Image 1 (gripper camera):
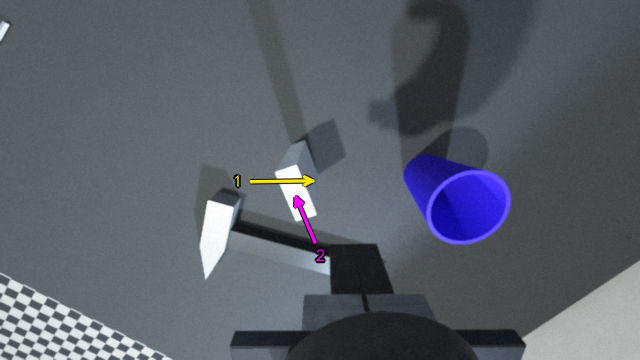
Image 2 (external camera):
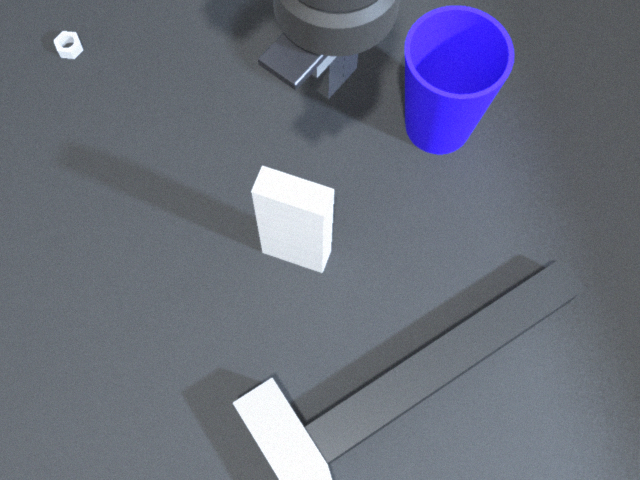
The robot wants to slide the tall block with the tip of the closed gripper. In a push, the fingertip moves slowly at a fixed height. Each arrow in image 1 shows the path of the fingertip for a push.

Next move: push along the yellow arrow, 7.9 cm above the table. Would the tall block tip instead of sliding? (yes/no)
yes
